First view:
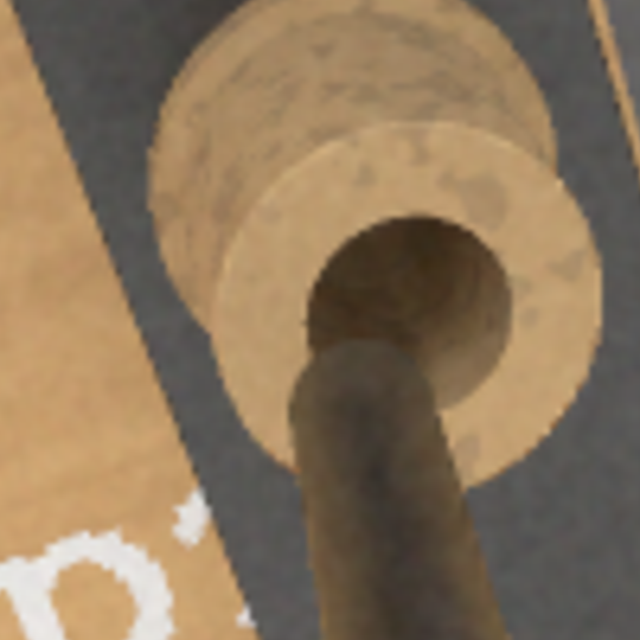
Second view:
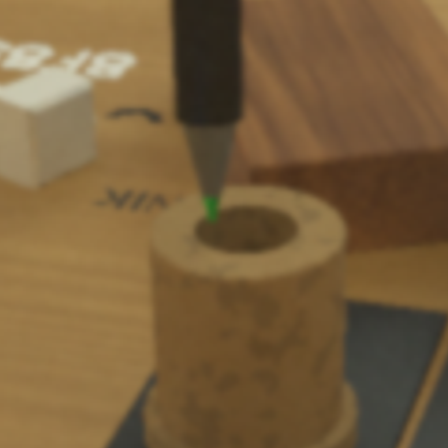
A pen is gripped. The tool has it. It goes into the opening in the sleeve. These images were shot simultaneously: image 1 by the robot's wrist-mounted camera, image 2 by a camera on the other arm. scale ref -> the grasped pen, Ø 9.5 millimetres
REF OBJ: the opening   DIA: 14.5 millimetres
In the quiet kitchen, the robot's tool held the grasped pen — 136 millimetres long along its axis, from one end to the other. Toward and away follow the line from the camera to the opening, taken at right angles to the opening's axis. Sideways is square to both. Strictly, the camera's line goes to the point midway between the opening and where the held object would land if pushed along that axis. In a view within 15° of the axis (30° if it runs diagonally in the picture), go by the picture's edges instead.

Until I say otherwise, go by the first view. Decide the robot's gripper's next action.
Swing the pen's back end 6° away from the viewer, pivoting on its leading end. Move the pen 4.8 mm to the right. Then push it straight in.
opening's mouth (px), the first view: x=409, y=318
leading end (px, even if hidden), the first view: x=348, y=354
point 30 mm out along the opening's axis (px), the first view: x=477, y=479
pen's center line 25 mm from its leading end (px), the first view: x=371, y=454
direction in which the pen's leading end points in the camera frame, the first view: [0.00, -0.46, 0.89]
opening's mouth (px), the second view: x=246, y=229
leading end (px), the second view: x=212, y=220
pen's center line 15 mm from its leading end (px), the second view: x=209, y=116
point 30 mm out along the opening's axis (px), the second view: x=242, y=23
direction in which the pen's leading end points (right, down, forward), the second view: [0.04, 0.91, 0.42]
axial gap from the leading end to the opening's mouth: 1.0 mm
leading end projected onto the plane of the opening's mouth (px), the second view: x=212, y=226
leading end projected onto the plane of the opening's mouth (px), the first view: x=346, y=349
